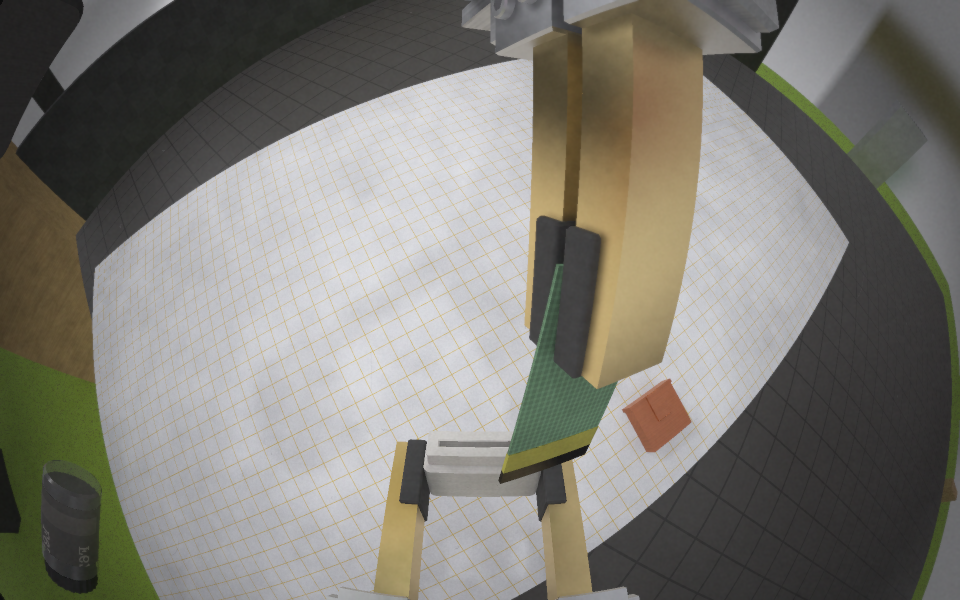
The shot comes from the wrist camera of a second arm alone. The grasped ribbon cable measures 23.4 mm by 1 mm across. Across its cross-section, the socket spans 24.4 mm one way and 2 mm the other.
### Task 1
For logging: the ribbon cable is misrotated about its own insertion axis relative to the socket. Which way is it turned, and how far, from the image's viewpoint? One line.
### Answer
counterclockwise 24 degrees
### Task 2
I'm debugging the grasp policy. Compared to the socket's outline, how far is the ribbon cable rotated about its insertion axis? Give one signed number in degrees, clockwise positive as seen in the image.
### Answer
-24°
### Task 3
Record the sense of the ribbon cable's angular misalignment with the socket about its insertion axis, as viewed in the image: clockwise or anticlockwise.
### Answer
anticlockwise
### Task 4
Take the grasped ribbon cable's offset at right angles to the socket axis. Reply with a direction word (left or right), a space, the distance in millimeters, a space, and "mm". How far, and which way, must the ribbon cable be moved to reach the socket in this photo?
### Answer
left 16 mm
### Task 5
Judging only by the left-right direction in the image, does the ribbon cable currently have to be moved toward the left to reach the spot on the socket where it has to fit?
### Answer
Yes
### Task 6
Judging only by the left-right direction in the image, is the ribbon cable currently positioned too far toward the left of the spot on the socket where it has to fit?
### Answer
No
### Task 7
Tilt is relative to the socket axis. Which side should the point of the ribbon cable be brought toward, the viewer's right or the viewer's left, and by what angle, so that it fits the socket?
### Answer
The viewer's right, 7°
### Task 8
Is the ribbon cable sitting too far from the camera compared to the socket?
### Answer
No
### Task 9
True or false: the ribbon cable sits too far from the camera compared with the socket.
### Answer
False
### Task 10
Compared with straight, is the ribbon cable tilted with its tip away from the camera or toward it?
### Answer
It's tilted with its tip toward the camera.
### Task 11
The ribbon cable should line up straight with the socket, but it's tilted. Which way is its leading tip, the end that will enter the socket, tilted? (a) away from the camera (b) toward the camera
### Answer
b
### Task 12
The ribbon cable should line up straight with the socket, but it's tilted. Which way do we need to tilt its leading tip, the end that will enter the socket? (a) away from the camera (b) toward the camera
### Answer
a
